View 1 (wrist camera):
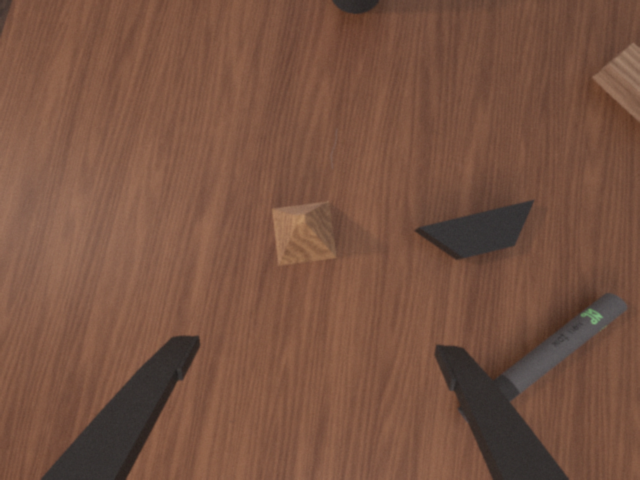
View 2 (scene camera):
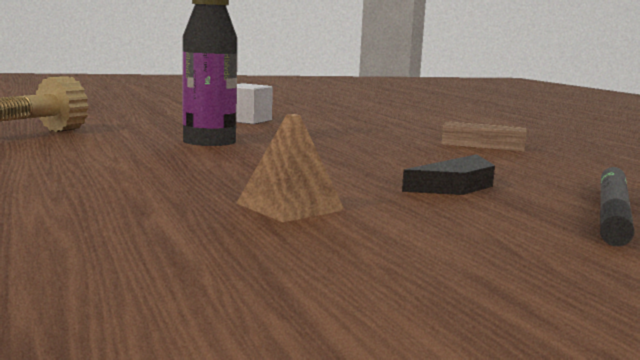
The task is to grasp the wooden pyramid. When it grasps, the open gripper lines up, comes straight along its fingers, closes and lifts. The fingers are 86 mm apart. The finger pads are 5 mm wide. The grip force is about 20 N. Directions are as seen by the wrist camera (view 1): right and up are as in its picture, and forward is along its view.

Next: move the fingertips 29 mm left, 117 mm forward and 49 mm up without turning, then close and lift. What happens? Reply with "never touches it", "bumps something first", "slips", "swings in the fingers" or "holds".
holds
